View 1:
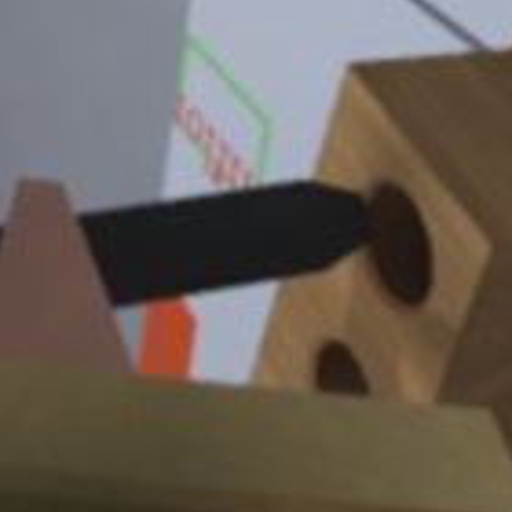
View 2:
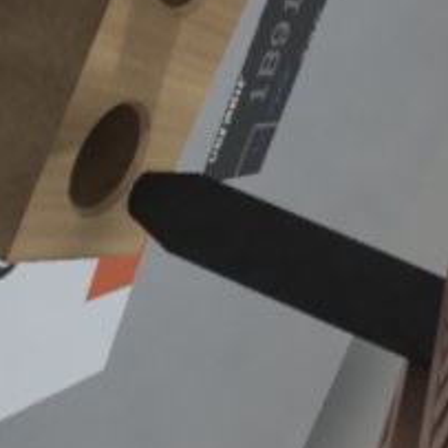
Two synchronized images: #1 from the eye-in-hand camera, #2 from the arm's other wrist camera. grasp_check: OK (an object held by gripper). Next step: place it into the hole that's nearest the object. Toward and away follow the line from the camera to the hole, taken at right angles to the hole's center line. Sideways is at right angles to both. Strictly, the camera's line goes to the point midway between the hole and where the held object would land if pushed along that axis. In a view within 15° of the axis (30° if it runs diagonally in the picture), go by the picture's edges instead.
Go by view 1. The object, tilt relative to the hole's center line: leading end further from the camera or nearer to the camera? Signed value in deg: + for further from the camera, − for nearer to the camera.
-4.8
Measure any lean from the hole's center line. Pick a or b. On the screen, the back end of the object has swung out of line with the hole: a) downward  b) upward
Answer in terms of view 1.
a
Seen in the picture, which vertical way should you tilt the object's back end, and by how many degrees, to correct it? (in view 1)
Up, 1.5°
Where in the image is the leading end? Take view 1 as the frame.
(359, 217)
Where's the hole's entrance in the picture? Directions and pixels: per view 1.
(392, 245)
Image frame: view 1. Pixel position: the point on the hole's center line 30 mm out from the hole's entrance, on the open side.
(162, 278)
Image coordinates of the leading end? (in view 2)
(140, 193)
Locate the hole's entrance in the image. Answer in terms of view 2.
(111, 160)
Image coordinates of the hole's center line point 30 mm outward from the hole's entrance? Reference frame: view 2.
(332, 281)
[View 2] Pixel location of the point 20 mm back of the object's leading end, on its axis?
(290, 259)
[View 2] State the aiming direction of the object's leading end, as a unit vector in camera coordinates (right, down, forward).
[-0.90, -0.40, 0.16]
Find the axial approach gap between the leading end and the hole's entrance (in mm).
3.7
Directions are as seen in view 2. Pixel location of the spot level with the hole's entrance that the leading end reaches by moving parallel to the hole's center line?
(114, 179)
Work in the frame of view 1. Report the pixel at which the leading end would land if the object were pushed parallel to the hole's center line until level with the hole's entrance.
(386, 213)
